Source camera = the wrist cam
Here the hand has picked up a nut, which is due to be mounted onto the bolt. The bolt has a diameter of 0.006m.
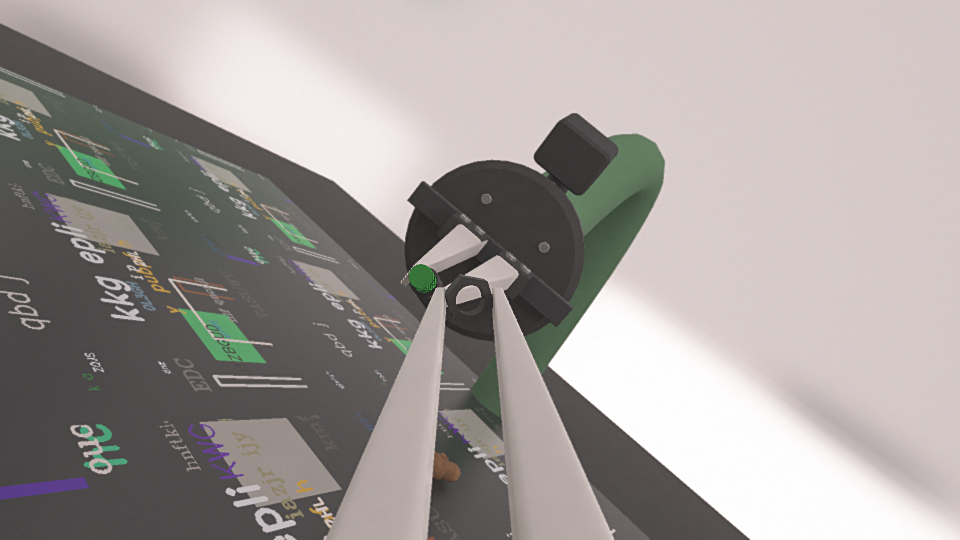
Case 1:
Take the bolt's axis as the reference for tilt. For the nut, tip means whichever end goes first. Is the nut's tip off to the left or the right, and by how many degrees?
The left, 10°

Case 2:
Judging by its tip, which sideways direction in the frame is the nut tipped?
Left

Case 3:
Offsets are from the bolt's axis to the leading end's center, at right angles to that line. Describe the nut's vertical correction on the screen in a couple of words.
Move it up

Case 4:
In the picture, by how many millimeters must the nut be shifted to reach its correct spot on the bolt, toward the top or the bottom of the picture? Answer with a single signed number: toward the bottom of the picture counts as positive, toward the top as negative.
-5.1 mm

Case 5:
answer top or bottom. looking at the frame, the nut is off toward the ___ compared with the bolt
bottom

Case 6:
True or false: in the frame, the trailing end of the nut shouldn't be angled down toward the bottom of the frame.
True

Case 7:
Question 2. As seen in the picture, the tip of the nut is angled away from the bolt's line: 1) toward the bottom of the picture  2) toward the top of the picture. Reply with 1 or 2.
2

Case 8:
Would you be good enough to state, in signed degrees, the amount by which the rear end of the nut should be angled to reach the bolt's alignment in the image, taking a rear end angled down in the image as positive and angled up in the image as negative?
-13°

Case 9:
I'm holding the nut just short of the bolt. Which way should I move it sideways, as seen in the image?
Left.

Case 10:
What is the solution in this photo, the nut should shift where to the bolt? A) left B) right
A
